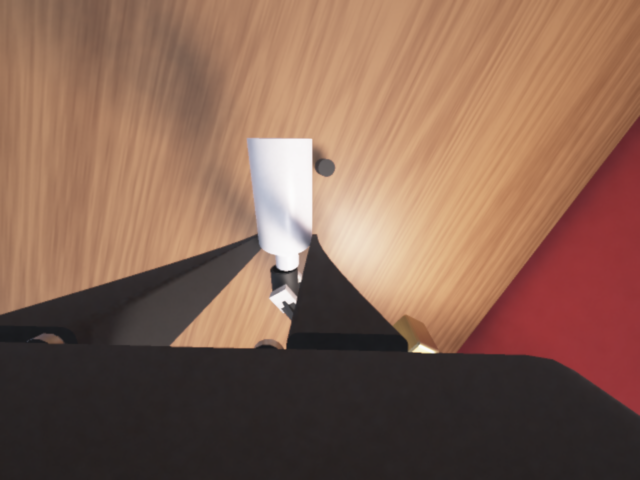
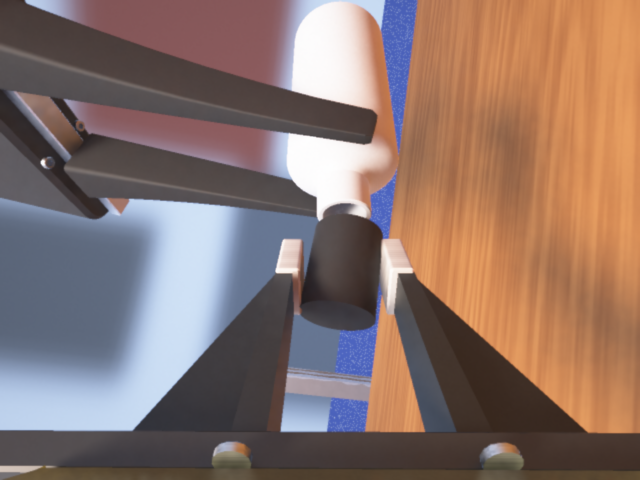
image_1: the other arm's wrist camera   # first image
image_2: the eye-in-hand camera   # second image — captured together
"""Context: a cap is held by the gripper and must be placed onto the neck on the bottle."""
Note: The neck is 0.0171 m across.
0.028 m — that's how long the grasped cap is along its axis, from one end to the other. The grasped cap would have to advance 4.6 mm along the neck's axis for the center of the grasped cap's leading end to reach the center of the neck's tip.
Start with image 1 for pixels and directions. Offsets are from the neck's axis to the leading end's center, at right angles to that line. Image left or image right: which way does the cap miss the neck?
Image left
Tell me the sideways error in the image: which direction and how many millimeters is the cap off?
Left, 2.9 mm
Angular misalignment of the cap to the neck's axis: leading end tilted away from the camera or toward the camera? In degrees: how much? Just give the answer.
Away, 9°
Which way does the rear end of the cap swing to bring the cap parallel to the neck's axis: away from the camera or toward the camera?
Away
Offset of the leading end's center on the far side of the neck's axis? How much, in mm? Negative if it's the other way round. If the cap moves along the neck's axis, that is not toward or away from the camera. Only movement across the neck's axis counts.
2.0
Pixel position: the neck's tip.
(287, 264)
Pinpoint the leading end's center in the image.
(283, 267)
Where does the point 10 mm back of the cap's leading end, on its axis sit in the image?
(284, 279)
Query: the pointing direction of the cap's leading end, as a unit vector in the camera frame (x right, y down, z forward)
[-0.02, -0.96, -0.27]
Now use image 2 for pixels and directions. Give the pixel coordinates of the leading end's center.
(348, 233)
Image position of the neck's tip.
(344, 215)
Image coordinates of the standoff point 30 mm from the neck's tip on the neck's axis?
(347, 306)
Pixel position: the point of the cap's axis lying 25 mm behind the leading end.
(338, 306)
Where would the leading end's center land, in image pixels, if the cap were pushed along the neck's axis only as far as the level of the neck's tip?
(348, 221)
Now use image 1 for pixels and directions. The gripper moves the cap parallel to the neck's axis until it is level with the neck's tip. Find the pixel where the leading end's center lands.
(283, 263)
